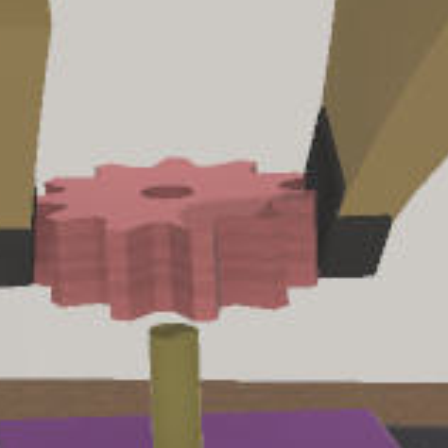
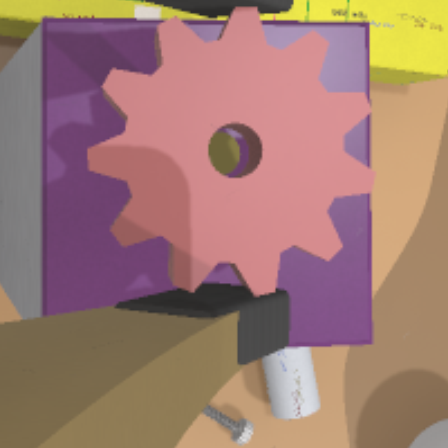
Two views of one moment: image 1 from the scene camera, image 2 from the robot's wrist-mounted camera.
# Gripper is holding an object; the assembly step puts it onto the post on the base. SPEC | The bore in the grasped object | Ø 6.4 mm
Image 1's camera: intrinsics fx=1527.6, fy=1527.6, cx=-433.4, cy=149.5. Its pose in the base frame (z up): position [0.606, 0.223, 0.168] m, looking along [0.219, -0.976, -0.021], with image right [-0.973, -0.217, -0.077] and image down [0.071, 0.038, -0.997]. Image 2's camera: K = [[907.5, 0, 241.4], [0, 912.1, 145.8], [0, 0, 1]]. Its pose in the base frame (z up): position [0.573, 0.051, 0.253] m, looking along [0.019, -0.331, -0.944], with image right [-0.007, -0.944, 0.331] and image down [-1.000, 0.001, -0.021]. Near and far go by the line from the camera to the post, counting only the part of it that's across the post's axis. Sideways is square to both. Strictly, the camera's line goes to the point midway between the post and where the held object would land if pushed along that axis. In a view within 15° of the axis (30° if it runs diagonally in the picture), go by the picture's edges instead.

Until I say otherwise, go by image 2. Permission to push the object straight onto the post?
Yes. It's lined up and straight, so push it straight on.
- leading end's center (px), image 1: (172, 276)
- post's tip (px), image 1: (173, 330)
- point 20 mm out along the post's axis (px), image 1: (168, 182)
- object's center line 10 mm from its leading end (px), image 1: (167, 202)
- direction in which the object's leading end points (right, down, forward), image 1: [0.14, 0.97, 0.21]
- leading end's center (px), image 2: (224, 153)
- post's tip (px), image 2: (218, 153)
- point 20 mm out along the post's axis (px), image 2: (236, 151)
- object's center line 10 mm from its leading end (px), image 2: (234, 150)
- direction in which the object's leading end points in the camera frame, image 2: [-0.13, 0.04, 0.99]
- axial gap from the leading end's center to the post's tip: 7.4 mm
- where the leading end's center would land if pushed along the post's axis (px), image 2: (218, 154)
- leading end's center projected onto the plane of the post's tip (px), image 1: (173, 330)
